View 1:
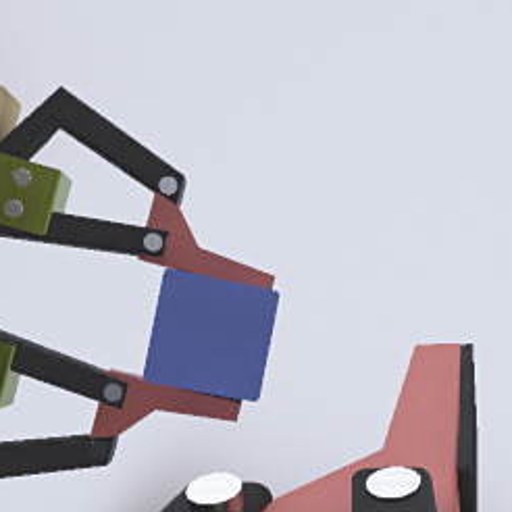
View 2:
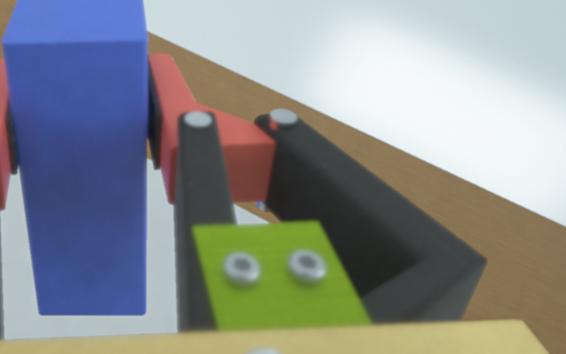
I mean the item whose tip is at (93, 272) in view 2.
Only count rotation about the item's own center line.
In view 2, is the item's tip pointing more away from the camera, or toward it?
Away

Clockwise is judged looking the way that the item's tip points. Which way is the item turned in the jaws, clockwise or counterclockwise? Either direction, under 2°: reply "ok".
Clockwise
